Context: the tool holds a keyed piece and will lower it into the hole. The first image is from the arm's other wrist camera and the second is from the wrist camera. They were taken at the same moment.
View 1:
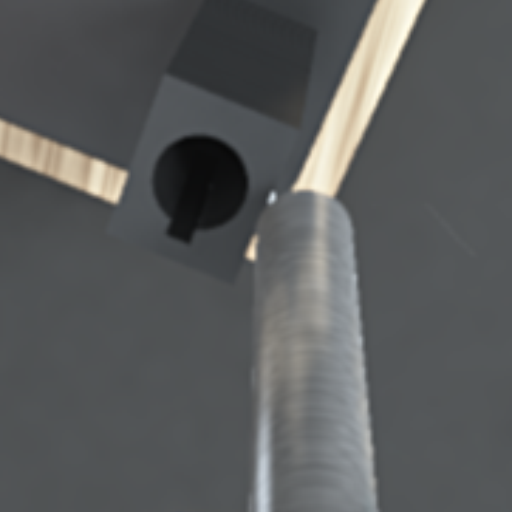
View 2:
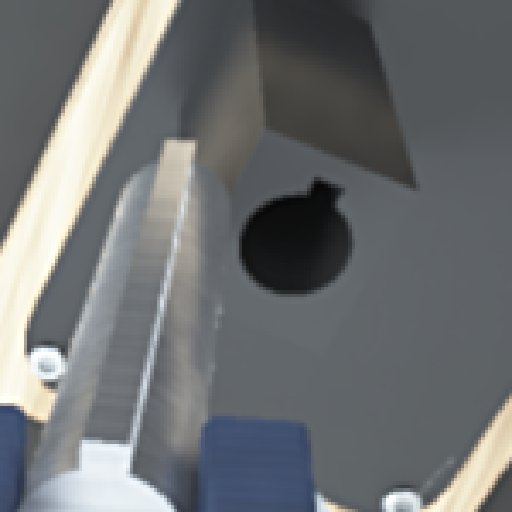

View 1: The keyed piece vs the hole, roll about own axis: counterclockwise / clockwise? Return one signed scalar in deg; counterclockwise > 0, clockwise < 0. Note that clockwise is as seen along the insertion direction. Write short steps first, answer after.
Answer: Across its tip, its midline runs from [255, 233] to [351, 234]
Matched to the hole, that would run from [259, 218] to [346, 250]
So it's rolled about 21° counterclockwise
Final answer: +21

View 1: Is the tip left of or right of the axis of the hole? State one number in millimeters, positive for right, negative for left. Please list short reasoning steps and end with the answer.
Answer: Tip at [303, 234], hole at [200, 183]
Gap along the axis ≈ 3.8 mm
Pushed straight in, it lands at [304, 224]
Its miss has a component of 111.4 px right
Scale that way ≈ 7.83 px/mm
Offset = 111.4 / 7.83 = 14.2 mm
Final answer: +14.2

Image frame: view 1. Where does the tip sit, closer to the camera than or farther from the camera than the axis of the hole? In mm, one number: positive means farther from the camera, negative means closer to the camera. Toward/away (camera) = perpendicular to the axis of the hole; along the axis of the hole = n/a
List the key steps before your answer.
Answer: View 1: tip at [303, 234], hole at [200, 183]
View 2: tip at [175, 213], hole at [295, 245]
Let g be the gap along the axis, d the offset away from view 1's camera, and s the offset to the right in view 1
s ≈ 14.2 mm
In view 1 it looks 1.5 mm out along the axis: 0.31 g + 0.94 d - 0.11 s = 1.5
In view 2 it looks -5.4 mm out along the axis: 0.42 g - 0.83 d - 0.37 s = -5.4
Solving: g = 3.7 mm, d = 2.0 mm
Final answer: +2.0

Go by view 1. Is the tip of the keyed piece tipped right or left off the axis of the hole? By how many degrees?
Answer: 5° left

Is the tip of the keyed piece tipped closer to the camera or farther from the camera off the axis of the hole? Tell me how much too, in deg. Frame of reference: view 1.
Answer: 7° closer

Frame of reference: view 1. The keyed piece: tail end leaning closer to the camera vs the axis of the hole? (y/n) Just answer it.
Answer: No
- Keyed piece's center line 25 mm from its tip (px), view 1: [306, 335]
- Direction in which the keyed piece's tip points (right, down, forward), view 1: [0.07, -0.63, 0.78]
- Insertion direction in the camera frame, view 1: [0.14, -0.52, 0.85]
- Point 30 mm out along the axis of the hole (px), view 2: [311, 376]
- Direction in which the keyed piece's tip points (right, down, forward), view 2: [0.20, -0.39, 0.90]
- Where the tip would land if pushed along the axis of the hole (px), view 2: [175, 199]

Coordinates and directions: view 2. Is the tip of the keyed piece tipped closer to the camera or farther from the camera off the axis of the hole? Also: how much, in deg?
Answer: 8° farther

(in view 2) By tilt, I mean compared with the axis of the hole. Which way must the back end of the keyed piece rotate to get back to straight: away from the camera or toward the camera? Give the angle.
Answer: Away from the camera, 8°

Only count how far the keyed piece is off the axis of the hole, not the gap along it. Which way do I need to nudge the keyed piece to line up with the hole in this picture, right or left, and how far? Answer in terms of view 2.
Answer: Right, 12.7 mm

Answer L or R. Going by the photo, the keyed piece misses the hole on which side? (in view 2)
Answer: L

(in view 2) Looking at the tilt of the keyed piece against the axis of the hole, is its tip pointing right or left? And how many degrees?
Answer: 3° right

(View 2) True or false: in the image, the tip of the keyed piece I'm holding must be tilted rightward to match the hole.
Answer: False

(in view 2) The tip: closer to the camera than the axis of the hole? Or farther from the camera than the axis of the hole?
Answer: Closer

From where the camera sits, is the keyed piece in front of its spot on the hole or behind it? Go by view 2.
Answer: in front
